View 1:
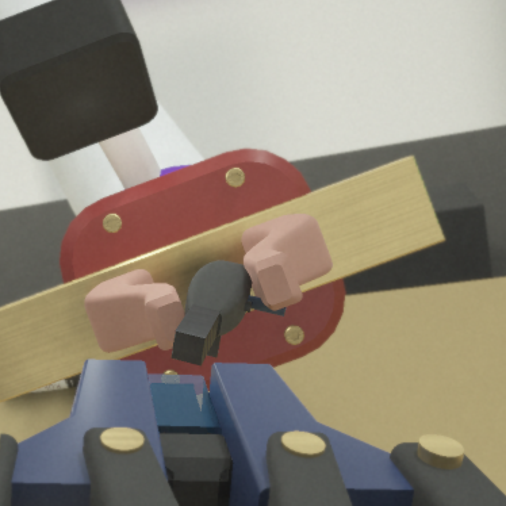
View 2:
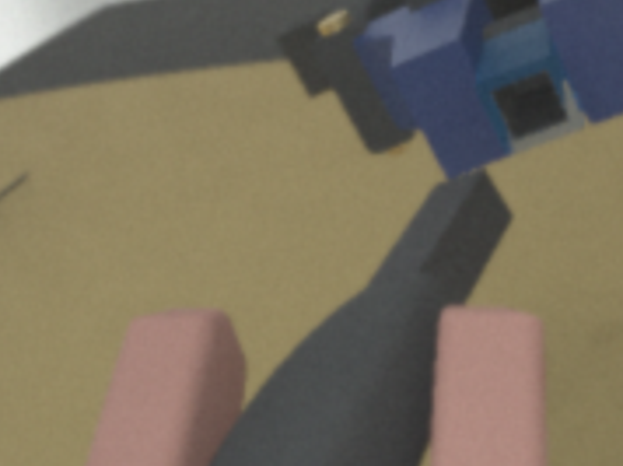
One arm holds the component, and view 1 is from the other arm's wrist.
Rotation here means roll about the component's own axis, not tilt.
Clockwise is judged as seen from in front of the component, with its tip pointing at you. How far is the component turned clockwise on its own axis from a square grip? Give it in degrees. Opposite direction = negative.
30
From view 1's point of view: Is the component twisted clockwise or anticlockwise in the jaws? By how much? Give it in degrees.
clockwise, 30°
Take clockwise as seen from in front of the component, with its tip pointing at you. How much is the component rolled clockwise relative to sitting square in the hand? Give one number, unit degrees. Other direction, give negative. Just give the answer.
30
